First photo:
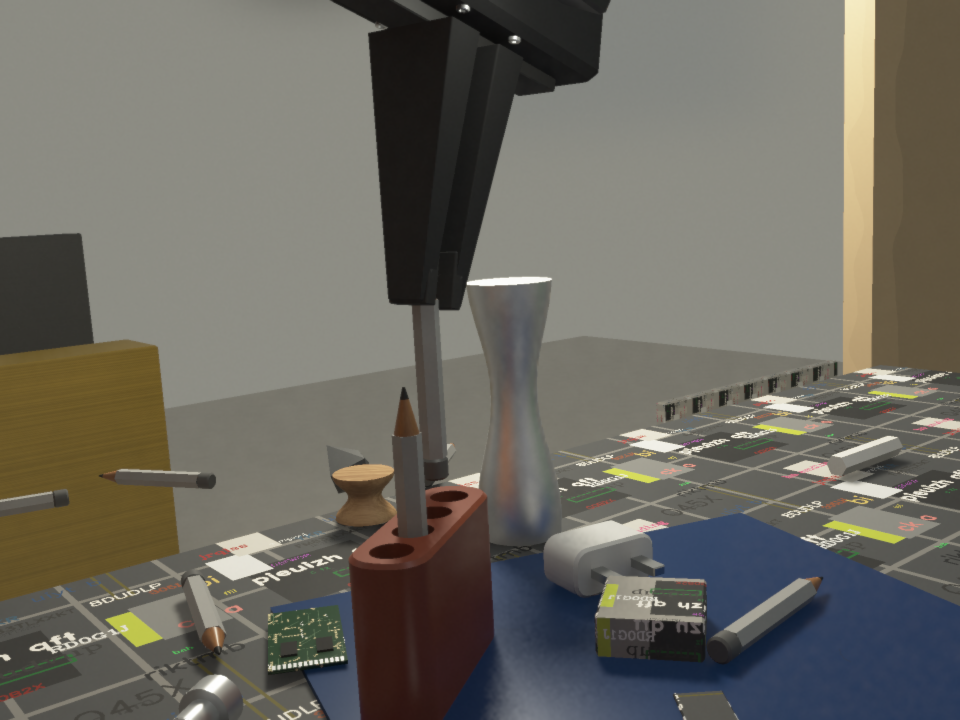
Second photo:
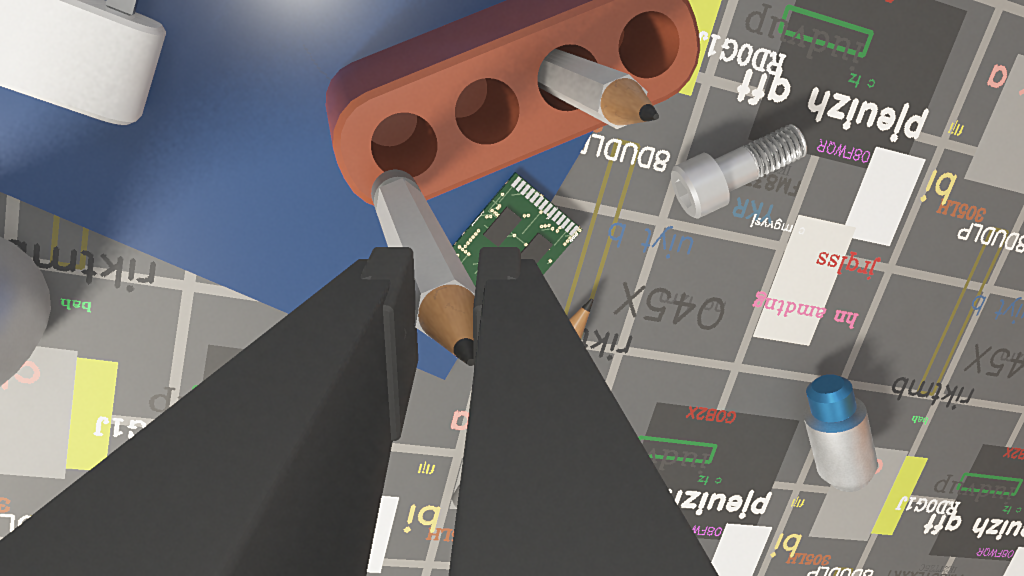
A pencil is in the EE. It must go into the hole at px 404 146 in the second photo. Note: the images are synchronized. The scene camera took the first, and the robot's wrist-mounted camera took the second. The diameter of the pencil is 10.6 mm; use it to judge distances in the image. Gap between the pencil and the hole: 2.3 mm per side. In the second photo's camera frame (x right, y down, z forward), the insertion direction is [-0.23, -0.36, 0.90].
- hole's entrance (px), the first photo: (449, 496)
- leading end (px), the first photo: (435, 477)
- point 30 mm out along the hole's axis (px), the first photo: (444, 421)
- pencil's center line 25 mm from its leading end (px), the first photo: (432, 417)
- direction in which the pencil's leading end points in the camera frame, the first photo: [0.05, 0.98, 0.17]
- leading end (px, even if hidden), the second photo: (394, 191)
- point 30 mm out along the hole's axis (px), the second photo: (422, 177)
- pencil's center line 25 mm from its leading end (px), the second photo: (408, 223)
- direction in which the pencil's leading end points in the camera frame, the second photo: [-0.24, -0.35, 0.90]
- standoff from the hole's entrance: 5.5 mm
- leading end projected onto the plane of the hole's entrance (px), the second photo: (392, 185)
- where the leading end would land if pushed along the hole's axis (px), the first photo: (436, 491)

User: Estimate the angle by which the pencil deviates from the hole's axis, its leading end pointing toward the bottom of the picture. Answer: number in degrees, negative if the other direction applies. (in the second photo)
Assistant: 0.4

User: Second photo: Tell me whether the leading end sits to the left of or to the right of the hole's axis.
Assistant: left

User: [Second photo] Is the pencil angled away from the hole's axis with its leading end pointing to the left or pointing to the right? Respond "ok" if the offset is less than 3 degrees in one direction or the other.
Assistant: ok

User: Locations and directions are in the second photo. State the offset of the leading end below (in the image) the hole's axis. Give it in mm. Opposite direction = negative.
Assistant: 9.1

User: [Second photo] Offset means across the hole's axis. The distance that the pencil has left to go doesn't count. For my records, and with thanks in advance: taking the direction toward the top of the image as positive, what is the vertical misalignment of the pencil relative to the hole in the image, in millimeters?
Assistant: -9.1 mm

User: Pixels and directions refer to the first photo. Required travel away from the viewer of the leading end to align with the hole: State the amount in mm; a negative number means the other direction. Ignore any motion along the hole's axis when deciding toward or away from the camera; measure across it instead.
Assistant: -8.3

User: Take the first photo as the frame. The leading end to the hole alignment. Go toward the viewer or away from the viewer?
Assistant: toward
